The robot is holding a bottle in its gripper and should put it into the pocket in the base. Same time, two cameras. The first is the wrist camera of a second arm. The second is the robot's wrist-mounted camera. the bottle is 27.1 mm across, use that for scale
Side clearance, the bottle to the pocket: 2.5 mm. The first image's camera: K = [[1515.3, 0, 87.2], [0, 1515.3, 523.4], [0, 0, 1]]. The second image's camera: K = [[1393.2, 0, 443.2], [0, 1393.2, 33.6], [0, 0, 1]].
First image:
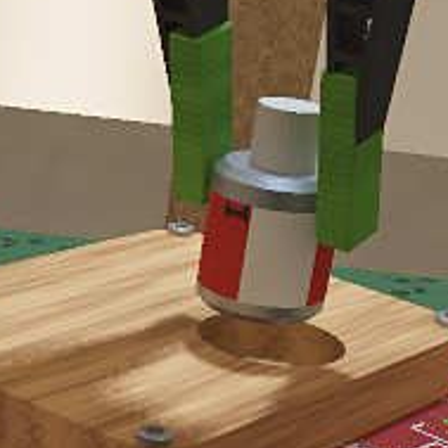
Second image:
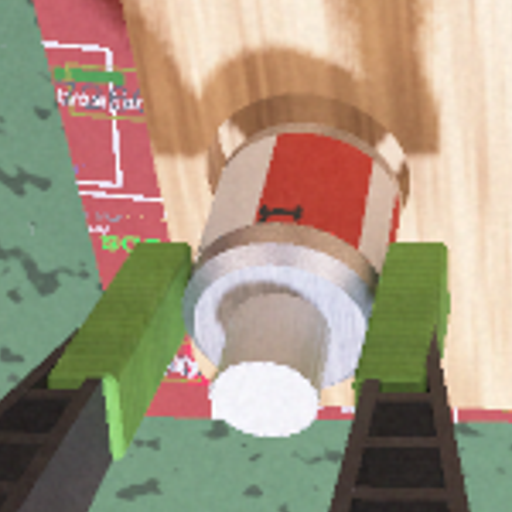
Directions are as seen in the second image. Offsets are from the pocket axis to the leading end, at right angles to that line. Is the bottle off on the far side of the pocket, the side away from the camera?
No
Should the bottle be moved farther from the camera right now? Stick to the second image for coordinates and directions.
Yes
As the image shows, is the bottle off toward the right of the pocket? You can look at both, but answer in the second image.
Yes
